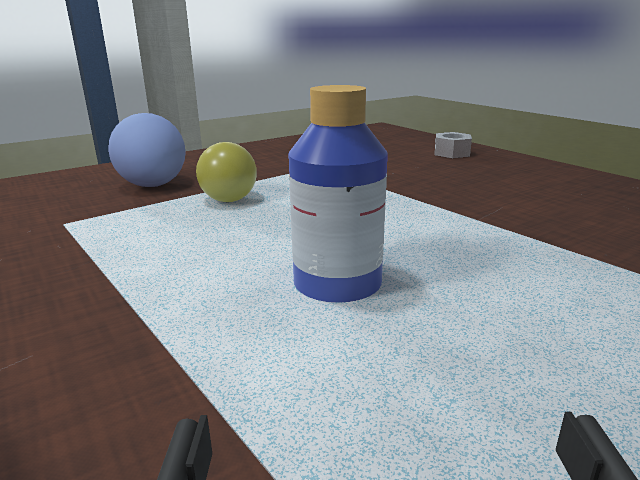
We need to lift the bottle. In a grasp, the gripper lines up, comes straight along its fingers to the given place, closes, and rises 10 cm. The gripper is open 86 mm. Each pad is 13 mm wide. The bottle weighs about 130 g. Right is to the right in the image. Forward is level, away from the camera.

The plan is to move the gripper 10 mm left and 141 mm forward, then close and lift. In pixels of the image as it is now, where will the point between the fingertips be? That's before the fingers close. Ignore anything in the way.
(331, 221)

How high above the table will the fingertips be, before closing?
46 mm

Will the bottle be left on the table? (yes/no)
yes
